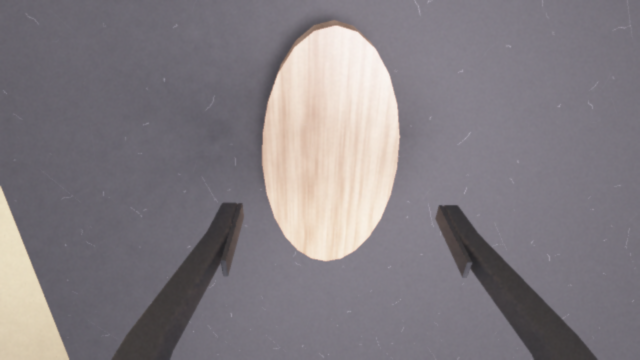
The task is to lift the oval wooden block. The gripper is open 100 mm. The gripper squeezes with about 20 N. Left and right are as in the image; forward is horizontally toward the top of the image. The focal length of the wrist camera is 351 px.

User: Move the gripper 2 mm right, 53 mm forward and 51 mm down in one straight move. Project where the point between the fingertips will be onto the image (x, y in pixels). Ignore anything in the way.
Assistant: (341, 79)

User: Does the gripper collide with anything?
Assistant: No.

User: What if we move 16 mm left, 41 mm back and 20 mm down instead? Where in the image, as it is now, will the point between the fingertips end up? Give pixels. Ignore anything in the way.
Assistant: (310, 244)

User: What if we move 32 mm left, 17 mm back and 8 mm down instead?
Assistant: (281, 225)
